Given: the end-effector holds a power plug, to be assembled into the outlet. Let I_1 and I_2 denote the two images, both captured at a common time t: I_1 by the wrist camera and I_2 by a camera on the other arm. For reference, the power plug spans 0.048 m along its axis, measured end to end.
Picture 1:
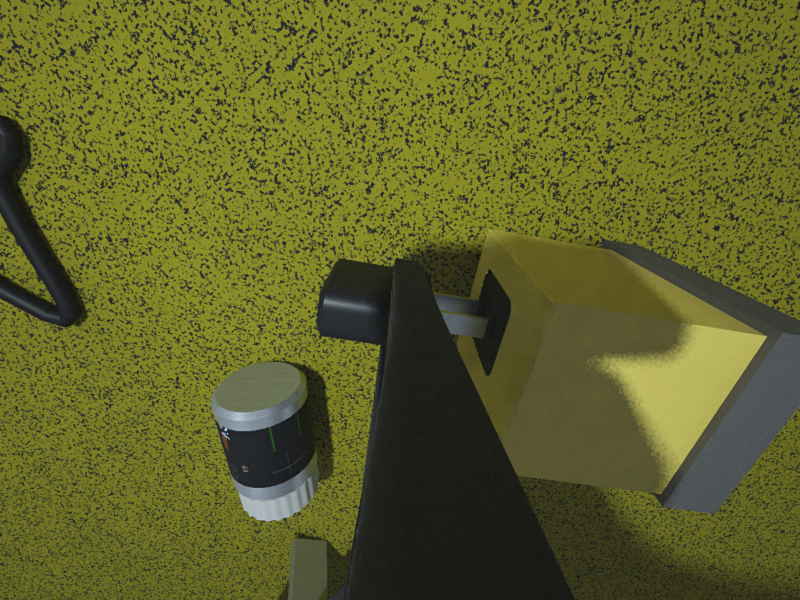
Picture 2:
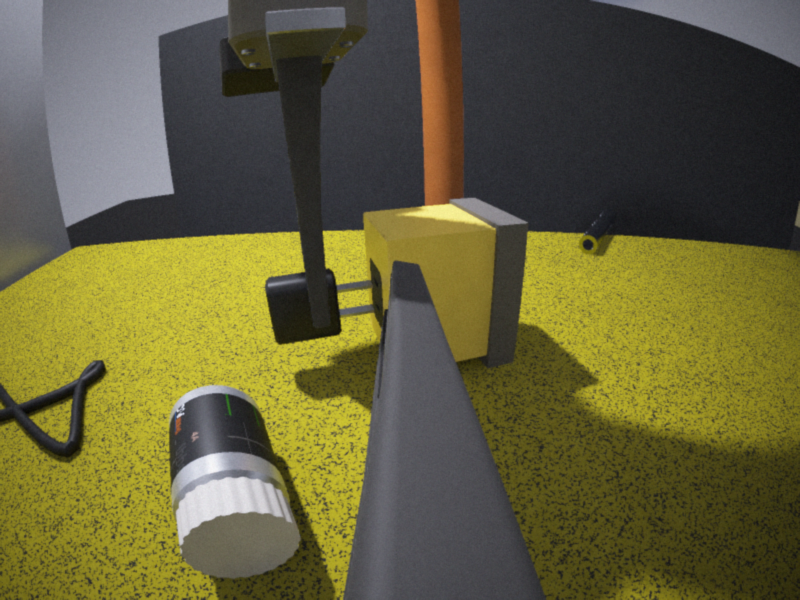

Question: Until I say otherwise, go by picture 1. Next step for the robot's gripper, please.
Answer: It's lined up and straight, so push it straight in.
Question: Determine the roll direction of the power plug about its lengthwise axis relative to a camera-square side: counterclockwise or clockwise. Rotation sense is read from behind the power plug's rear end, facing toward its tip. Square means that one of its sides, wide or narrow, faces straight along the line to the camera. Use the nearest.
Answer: clockwise
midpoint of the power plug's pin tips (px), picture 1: (482,318)
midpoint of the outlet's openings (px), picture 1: (487,319)
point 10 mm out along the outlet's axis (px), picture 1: (456,314)
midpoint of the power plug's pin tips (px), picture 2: (373,296)
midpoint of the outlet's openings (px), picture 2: (376,295)
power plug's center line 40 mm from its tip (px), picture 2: (287,309)
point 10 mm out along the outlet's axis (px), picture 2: (355,298)
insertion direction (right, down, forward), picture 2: [0.96, -0.15, 0.24]
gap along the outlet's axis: 2 mm
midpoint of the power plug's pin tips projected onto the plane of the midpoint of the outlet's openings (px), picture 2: (376,295)
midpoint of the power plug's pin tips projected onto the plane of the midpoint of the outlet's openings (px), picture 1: (487,319)
